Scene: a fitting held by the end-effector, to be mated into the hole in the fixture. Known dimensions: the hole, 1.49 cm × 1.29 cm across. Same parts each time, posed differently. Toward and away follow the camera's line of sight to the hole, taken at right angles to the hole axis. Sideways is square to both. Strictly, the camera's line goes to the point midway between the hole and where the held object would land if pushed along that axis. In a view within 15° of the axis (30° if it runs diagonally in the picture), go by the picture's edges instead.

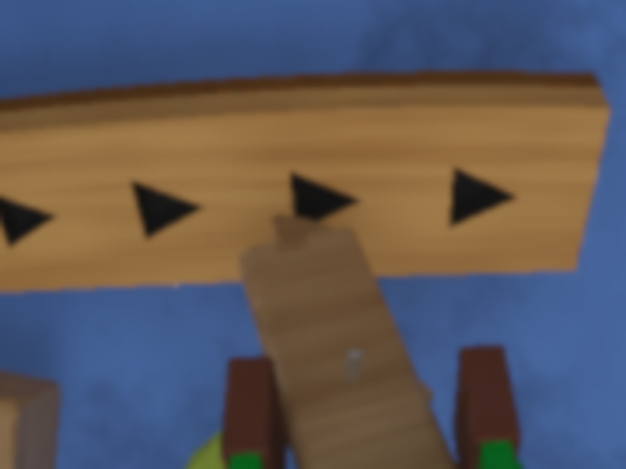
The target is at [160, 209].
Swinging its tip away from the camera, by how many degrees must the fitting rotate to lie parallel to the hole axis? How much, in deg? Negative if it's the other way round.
7.9
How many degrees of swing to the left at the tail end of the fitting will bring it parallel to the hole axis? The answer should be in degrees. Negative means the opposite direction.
18.9
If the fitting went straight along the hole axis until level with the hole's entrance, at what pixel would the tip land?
[288, 207]

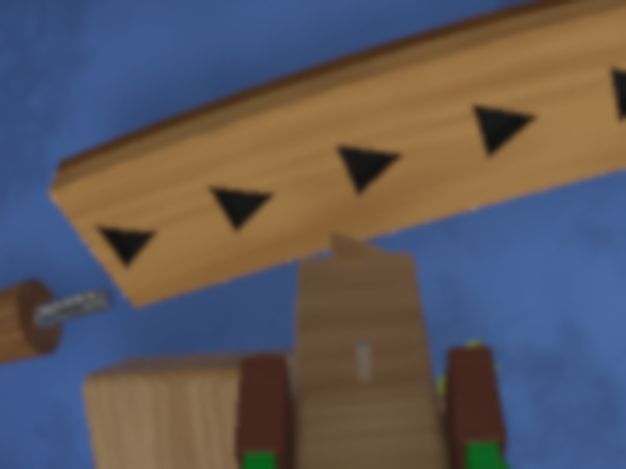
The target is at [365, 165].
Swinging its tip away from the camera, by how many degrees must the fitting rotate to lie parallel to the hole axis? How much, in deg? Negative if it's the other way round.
-0.3
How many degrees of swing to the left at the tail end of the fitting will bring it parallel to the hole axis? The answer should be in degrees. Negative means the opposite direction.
0.8
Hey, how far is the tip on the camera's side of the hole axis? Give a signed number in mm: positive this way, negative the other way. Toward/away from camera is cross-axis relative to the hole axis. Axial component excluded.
-1
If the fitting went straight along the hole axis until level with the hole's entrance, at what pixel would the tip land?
[350, 170]

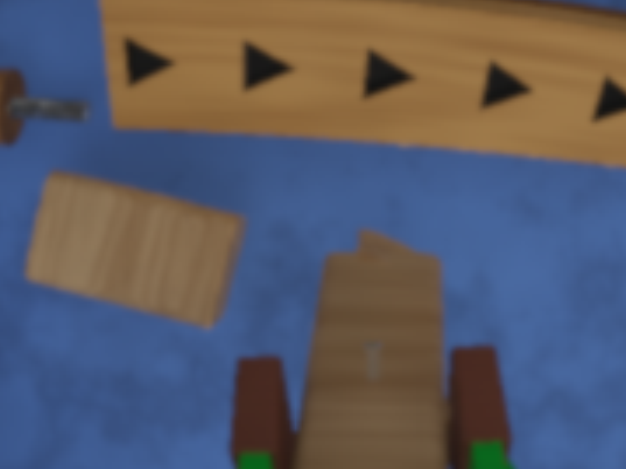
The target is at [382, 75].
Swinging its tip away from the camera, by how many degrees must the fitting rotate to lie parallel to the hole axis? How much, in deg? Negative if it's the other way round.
0.1
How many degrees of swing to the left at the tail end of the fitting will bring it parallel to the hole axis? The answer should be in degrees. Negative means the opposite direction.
-3.1
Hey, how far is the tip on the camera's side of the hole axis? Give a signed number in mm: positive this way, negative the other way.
-3
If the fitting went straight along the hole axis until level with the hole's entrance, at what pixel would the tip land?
[381, 86]

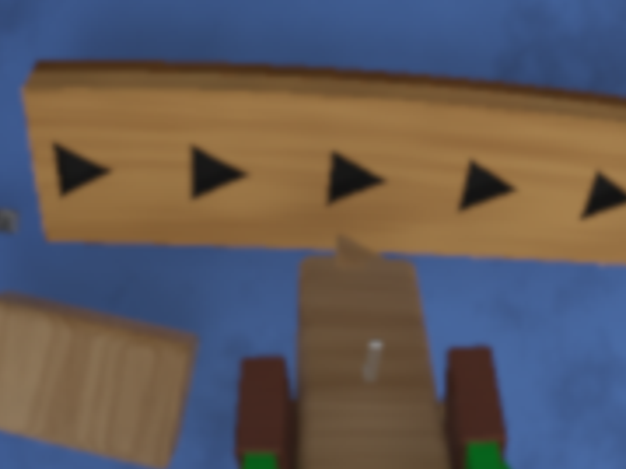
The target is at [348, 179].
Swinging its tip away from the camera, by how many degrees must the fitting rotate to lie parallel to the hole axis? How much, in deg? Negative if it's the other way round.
0.0
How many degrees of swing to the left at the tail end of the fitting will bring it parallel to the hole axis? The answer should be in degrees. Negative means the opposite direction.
-0.6
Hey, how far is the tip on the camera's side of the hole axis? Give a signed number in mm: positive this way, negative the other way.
0
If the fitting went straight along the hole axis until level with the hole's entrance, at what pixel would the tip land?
[348, 179]

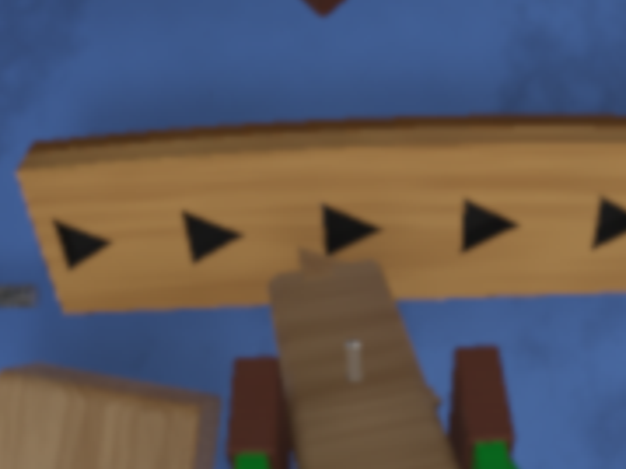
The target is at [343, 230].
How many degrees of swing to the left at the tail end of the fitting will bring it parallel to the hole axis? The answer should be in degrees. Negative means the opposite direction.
10.6
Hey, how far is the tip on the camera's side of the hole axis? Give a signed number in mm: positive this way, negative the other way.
4
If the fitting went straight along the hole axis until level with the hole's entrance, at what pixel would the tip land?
[322, 213]

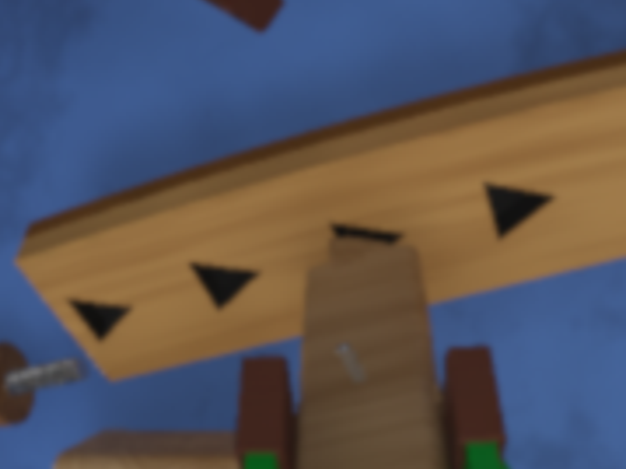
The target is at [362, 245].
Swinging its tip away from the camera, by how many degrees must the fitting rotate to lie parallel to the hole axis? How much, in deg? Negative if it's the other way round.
0.3
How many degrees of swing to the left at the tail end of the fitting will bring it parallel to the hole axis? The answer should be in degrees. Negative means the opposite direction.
-0.2
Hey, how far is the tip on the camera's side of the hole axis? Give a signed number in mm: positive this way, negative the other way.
0
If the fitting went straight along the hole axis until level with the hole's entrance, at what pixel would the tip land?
[362, 245]

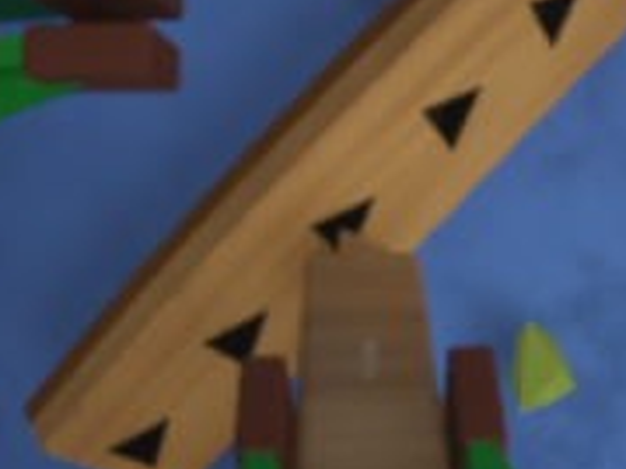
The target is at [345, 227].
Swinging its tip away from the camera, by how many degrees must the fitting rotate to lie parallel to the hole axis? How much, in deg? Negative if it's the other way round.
-15.7
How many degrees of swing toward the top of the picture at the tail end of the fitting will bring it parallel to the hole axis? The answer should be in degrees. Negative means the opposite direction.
27.1
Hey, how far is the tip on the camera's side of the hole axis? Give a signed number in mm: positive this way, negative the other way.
-4
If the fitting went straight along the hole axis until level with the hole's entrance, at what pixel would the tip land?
[353, 238]

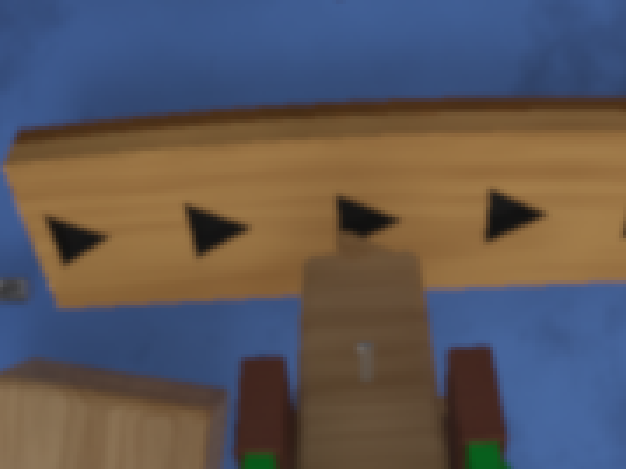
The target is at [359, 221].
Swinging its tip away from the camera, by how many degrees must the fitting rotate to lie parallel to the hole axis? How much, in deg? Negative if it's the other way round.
0.0
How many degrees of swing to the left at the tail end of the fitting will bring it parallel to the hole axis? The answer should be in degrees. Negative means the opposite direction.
0.0
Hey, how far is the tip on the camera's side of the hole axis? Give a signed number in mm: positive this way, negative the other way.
0
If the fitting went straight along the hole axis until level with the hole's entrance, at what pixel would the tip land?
[359, 221]
